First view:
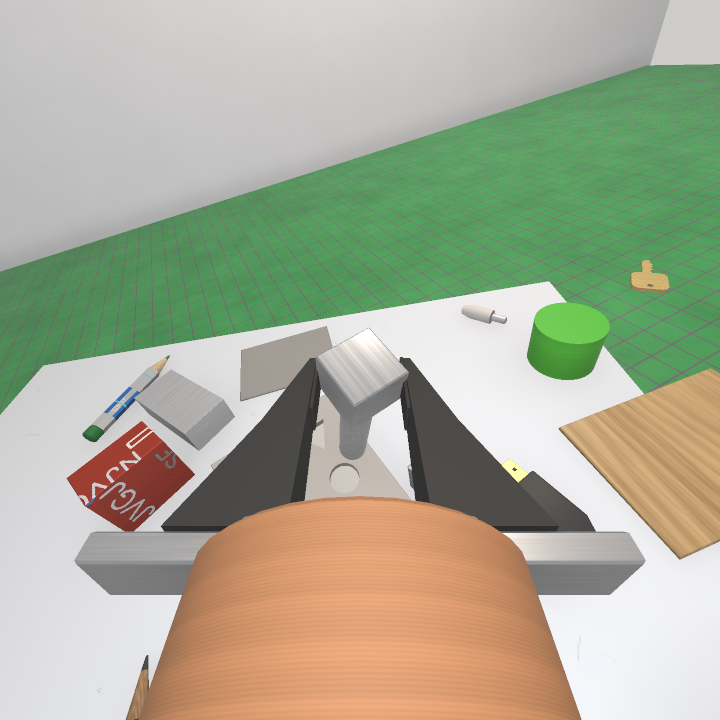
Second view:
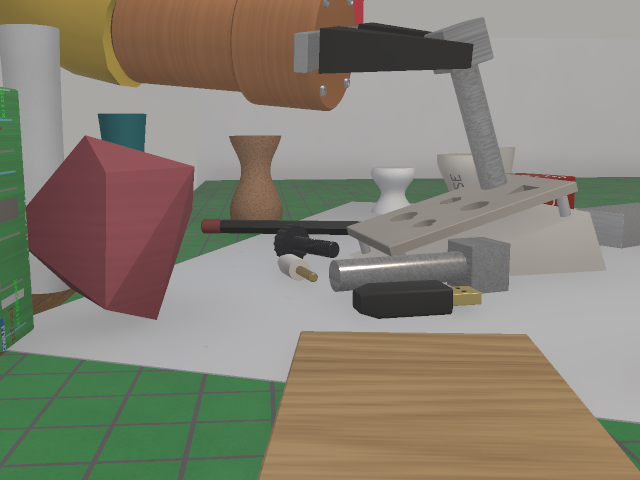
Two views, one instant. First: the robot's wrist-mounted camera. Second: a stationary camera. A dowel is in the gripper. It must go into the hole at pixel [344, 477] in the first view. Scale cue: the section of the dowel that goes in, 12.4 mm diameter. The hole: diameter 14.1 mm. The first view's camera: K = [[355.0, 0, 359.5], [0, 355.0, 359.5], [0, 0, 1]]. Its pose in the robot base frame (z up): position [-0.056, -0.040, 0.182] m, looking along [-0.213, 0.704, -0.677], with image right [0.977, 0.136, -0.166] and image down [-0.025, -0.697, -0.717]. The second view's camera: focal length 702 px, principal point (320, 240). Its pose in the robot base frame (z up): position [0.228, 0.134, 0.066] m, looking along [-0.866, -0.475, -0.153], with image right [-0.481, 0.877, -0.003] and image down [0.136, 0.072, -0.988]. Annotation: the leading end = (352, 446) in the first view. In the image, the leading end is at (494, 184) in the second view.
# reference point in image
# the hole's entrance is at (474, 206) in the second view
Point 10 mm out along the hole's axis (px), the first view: (343, 471)
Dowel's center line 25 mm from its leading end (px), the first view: (354, 426)
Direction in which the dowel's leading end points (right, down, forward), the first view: [-0.06, 0.54, 0.84]
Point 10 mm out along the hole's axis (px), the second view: (469, 186)
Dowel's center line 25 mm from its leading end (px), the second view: (480, 133)
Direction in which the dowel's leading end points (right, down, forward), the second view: [0.31, 0.92, 0.26]
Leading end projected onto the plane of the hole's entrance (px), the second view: (498, 203)
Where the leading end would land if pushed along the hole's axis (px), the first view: (352, 453)
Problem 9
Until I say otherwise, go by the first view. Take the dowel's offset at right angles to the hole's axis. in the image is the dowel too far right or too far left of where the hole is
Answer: too far right
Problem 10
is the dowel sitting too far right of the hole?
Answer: yes
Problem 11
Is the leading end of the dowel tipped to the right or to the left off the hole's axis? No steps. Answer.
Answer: Left
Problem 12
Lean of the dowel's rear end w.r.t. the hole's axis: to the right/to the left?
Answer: Right
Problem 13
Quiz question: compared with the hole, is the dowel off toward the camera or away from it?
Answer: Away from it
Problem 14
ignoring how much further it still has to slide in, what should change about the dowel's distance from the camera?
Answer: make it closer
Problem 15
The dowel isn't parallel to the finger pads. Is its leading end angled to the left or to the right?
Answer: Left
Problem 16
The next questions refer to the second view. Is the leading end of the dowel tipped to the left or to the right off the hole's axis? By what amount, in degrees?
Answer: 1° right
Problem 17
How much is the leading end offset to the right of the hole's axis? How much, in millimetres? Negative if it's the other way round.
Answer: 11.0
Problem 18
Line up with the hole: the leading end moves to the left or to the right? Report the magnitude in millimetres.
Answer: 11.0 mm left
